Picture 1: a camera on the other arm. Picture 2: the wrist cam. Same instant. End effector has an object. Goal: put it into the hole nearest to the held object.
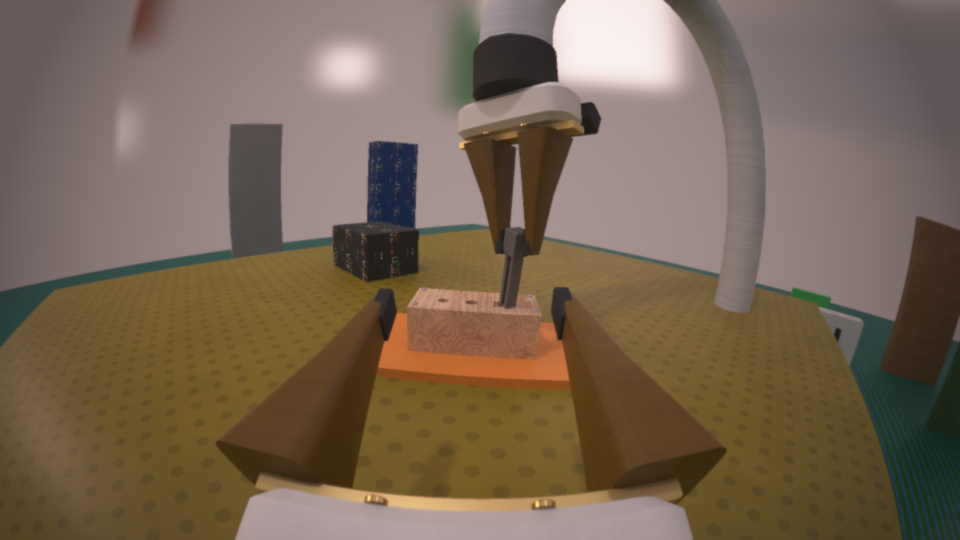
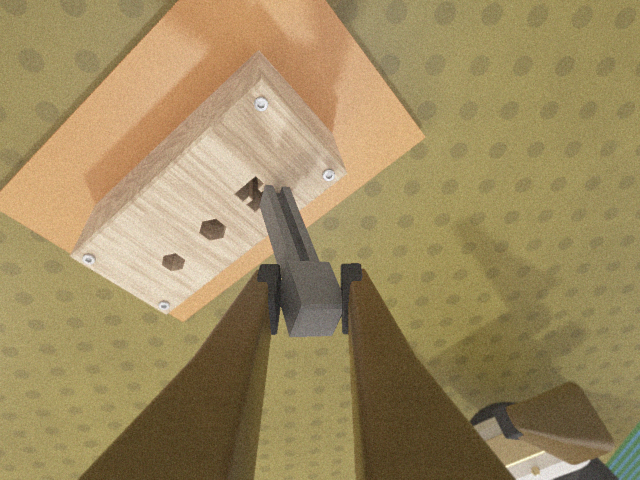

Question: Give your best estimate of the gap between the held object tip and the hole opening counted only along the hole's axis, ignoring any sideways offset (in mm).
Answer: 1 mm

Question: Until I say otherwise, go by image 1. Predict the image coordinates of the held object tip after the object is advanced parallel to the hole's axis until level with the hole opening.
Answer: (507, 306)

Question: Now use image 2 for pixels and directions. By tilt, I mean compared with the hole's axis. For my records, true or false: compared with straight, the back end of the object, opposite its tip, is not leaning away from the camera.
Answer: False

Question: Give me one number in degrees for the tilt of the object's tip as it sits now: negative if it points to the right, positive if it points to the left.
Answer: +8°

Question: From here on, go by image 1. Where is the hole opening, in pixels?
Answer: (500, 304)

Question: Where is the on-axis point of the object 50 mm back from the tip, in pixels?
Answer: (516, 247)

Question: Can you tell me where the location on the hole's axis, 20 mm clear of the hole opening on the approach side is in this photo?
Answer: (502, 280)

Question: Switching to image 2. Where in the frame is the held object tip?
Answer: (274, 195)

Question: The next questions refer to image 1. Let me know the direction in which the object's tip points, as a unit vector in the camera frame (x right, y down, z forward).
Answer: [-0.10, 0.91, 0.40]

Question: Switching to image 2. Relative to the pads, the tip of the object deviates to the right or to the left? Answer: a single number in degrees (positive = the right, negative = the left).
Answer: -16

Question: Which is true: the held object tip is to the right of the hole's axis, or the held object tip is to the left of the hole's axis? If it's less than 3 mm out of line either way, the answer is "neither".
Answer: Right

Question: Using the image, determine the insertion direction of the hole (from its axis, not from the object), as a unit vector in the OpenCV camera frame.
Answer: [-0.13, -0.59, 0.80]

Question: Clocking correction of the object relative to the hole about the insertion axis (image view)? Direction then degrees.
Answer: CW 34 deg

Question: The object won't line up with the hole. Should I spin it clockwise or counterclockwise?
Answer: Spin it 34° clockwise.

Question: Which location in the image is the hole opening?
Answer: (255, 194)

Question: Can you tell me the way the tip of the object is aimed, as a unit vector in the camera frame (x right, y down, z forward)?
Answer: [-0.27, -0.64, 0.72]

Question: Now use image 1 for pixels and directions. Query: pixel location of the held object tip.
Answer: (507, 305)

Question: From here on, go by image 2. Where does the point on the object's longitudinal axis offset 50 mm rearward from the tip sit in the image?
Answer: (306, 288)

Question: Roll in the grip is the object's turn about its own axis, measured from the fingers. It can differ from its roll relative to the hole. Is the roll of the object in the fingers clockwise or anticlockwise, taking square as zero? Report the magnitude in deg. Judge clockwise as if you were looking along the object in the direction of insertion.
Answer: Clockwise, 19°

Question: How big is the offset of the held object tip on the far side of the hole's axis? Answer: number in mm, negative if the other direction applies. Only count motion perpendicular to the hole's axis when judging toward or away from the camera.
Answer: 0

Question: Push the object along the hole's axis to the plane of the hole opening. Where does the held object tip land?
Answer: (274, 194)

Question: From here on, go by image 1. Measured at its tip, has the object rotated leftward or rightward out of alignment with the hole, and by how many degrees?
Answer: Leftward, 4°

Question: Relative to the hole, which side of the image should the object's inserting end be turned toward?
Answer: Right
